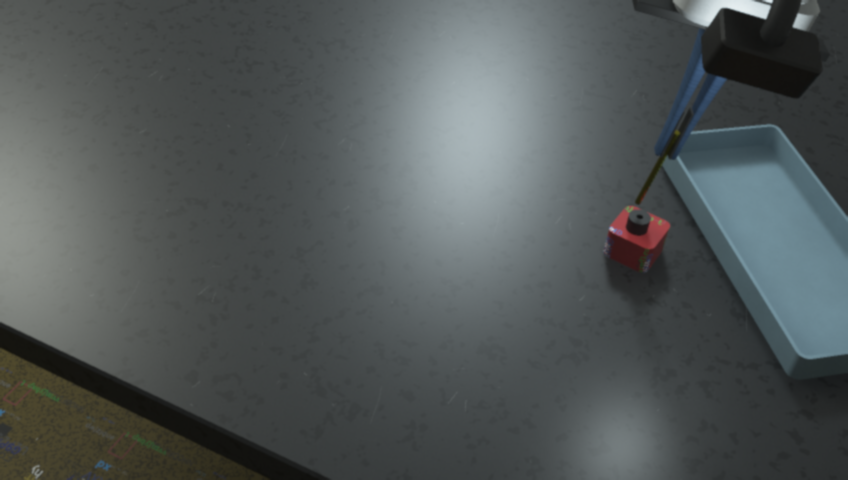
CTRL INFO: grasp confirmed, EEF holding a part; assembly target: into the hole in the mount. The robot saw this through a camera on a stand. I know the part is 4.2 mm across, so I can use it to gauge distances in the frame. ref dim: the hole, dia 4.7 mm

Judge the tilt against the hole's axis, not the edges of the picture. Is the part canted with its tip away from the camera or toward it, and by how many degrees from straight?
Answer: Tip away from the camera, 2°

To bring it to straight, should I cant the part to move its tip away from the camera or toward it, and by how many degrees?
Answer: Tip toward the camera, 2°

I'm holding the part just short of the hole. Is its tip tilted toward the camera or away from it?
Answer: Away from the camera.

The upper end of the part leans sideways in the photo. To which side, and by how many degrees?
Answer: Right, 10°

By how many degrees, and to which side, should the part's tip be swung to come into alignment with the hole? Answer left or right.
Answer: 10 degrees, right

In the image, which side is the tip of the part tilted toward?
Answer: Left

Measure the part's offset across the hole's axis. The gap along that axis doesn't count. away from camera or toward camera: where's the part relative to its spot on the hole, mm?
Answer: away from camera, 5 mm

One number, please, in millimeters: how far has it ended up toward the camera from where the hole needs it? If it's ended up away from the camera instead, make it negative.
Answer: -5 mm

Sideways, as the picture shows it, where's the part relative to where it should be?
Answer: Too far left

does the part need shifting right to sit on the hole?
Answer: yes
